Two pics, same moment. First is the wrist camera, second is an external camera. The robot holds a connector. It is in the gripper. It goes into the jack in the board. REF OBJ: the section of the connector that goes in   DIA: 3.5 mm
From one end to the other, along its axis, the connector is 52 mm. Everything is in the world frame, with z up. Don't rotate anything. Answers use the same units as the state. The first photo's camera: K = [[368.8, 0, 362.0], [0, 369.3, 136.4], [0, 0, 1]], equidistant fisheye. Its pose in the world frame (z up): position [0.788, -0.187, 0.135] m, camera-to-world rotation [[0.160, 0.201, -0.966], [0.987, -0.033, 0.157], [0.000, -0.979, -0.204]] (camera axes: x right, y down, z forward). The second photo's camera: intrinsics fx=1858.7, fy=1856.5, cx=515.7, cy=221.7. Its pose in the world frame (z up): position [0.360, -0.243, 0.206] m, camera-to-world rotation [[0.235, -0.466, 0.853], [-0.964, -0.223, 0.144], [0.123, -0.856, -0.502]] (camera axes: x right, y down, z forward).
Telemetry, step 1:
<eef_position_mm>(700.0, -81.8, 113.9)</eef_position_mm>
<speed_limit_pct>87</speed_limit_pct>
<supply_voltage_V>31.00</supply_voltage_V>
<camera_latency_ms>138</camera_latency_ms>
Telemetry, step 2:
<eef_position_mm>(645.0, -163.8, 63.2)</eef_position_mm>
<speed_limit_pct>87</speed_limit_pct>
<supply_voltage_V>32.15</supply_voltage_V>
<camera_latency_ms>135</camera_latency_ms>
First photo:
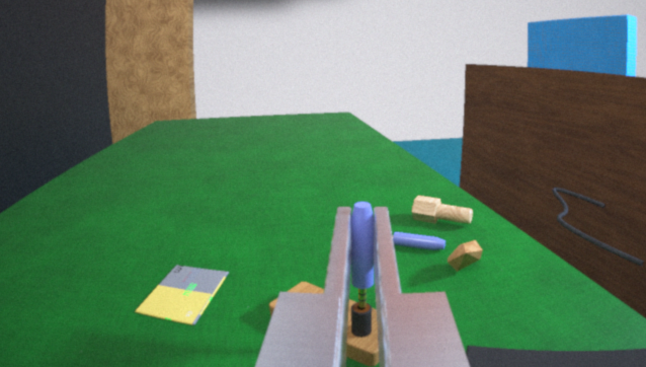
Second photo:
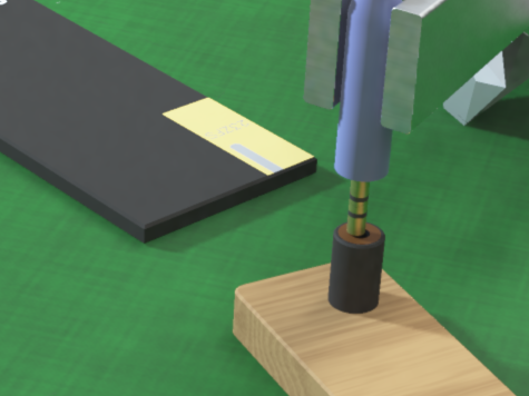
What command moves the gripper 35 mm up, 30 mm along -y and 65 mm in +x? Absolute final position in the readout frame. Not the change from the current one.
(710.0, -193.8, 98.2)
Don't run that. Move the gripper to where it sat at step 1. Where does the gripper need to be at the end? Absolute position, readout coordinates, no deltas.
(700.0, -81.8, 113.9)
